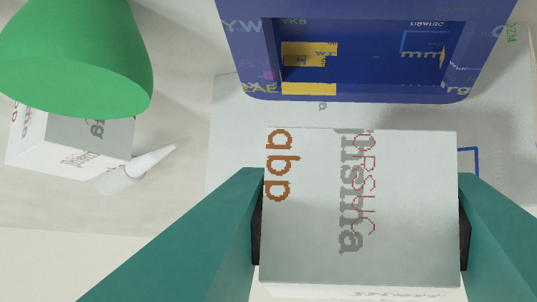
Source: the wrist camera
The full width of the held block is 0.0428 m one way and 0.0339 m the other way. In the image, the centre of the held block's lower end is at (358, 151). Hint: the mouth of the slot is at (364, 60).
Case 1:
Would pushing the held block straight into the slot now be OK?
Yes. It's lined up and straight, so slide it straight in.

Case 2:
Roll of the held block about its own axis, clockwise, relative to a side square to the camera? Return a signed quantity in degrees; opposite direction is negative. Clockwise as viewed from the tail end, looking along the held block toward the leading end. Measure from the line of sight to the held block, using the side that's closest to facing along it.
2

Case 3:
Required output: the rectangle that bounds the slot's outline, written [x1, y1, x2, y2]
[269, 21, 467, 91]

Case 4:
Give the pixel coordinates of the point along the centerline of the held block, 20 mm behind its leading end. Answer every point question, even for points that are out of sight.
(356, 229)

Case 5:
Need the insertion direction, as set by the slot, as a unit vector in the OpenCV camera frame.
[0.03, -0.96, 0.26]

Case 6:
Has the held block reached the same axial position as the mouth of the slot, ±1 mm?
no

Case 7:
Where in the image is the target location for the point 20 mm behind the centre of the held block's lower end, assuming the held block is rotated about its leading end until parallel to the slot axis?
(356, 229)

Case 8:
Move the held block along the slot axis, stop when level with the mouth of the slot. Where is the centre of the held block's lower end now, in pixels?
(359, 59)
